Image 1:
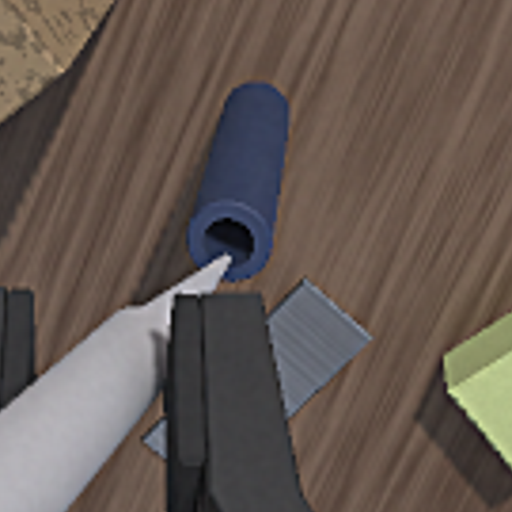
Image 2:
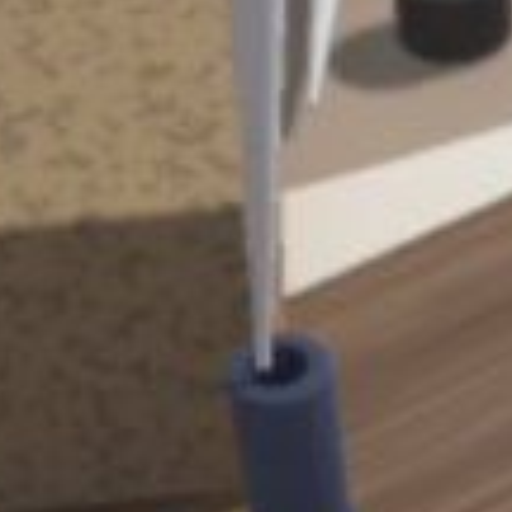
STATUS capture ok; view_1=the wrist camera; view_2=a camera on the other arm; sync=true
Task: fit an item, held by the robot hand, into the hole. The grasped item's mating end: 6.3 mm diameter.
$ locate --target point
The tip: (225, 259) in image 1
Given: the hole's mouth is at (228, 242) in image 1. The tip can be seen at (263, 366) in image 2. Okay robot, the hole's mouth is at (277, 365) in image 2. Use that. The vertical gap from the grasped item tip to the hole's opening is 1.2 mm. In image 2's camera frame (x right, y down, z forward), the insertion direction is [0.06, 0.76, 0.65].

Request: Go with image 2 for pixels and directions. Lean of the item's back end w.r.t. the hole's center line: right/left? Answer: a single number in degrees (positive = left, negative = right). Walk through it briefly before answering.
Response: Tip at (263, 366)
30 mm back along its center line: (257, 99)
If it were straight, that would be at (225, 138)
The difference has a component of 37.9 px right
At about 10.46 px/mm, that's 37.9 / 10.46 = 3.6 mm
Its back end leans asin(3.6 / 30) = 7° that way, so its tip points left
=> -7

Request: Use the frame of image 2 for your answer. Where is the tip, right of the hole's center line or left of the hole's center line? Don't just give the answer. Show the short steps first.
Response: Tip at (263, 366), hole at (277, 365)
Gap along the axis ≈ 1.2 mm
Pushed straight in, it lands at (264, 375)
Its miss has a component of 13.9 px left
Scale that way ≈ 9.54 px/mm
Offset = 13.9 / 9.54 = 1.5 mm
=> Left

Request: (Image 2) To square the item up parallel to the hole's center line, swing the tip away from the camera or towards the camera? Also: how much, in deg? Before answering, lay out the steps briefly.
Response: Tip at (263, 366)
30 mm back along its center line: (257, 99)
If it were straight, that would be at (225, 138)
The difference has a component of 42.8 px away from the camera
At about 6.0 px/mm, that's 42.8 / 6.0 = 7.1 mm
Its back end leans asin(7.1 / 30) = 14° that way, so its tip points towards the camera
=> 14° away
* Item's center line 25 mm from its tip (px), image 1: (187, 299)
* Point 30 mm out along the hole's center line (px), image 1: (203, 358)
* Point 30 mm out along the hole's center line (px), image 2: (241, 139)
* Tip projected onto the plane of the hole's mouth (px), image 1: (226, 255)

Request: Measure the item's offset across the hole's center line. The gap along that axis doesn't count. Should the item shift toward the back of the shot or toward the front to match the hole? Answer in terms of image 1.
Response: Toward the front

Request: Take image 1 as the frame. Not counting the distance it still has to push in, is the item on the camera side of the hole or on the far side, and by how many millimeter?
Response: On the far side, 1.8 mm.
